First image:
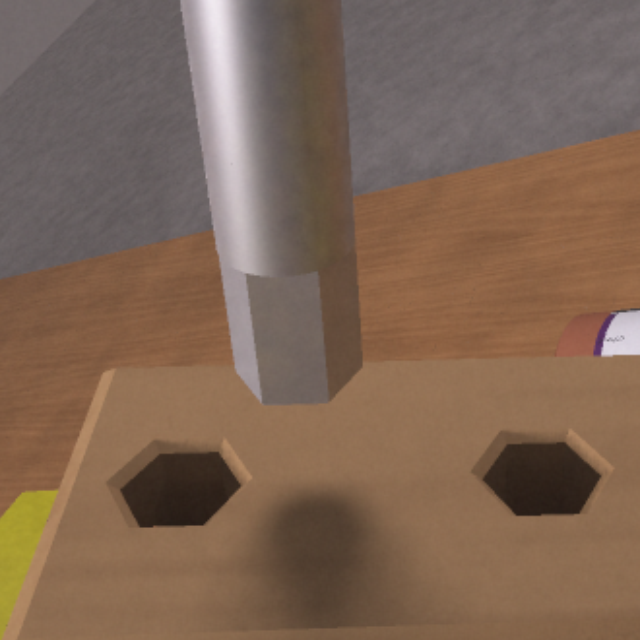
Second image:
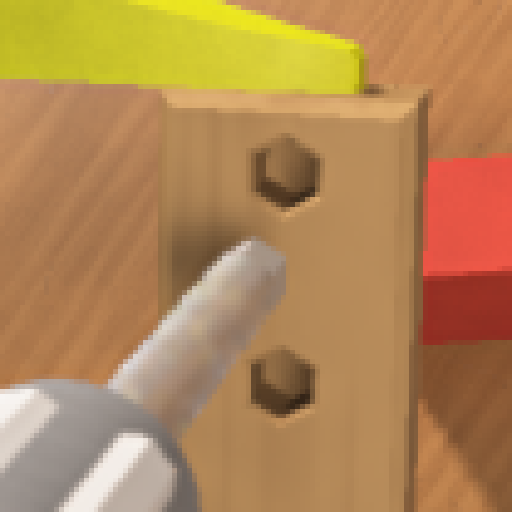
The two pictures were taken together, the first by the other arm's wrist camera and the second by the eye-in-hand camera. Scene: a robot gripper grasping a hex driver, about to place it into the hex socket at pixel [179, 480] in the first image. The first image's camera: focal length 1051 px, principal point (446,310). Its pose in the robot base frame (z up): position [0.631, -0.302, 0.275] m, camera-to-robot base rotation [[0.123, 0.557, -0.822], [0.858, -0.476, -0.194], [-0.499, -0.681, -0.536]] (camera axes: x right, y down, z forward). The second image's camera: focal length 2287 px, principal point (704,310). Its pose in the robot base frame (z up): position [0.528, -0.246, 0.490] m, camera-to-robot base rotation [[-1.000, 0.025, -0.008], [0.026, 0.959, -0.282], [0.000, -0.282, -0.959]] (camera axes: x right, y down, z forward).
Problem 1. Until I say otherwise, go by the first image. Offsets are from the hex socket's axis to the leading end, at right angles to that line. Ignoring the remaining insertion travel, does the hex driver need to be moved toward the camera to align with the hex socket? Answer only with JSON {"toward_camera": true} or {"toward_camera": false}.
{"toward_camera": false}

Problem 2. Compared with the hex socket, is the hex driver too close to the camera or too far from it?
Too close

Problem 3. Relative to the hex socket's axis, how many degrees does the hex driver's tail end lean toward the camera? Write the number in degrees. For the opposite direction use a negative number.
0

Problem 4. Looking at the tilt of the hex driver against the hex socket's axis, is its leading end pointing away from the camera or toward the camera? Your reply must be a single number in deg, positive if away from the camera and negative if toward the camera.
0

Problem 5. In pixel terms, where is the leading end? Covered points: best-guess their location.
(300,374)

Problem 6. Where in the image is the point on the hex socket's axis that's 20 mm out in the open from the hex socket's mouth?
(130,233)

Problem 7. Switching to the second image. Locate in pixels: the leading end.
(256,272)

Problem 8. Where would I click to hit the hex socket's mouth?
(284,175)

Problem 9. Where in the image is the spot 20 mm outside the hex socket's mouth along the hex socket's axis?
(254,208)

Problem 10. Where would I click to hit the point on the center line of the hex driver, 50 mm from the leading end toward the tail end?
(160,390)

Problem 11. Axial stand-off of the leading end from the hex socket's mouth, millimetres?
10 mm

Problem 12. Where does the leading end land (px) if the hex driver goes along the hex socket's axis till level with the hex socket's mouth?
(271,253)

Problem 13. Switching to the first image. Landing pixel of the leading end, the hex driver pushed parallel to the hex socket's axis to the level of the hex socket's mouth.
(311,489)
